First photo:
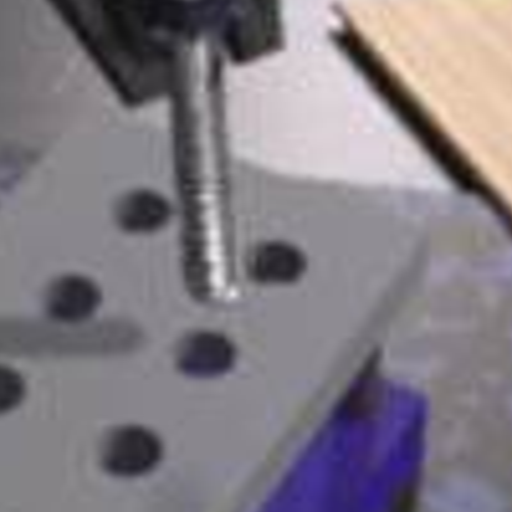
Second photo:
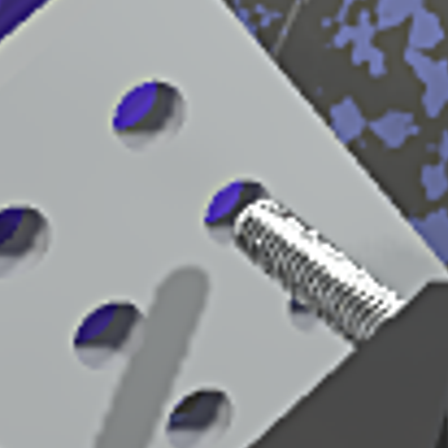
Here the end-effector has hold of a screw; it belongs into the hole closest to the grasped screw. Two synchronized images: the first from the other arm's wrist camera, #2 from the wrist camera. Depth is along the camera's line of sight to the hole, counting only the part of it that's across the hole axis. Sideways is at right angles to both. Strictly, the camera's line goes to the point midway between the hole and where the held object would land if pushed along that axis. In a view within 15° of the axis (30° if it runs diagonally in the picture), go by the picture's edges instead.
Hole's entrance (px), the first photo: [203, 353]
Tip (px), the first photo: [212, 285]
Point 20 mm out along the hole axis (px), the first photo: [197, 219]
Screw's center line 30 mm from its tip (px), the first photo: [194, 74]
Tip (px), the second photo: [259, 226]
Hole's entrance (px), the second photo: [238, 213]
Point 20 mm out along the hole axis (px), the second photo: [335, 287]
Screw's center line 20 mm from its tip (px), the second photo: [362, 310]
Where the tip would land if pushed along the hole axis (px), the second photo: [222, 198]
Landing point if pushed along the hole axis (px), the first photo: [214, 337]
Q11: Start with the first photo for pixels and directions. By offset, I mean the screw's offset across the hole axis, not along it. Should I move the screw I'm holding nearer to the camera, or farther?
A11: I should move it nearer.
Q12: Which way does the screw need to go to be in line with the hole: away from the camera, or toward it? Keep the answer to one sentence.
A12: It needs to go toward the camera.
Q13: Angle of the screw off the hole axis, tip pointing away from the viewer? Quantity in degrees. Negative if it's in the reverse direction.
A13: 1
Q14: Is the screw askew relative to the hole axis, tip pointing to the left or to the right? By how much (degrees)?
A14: Right, 2°
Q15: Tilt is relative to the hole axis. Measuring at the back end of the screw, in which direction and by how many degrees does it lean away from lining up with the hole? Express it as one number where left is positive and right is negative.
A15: +2°
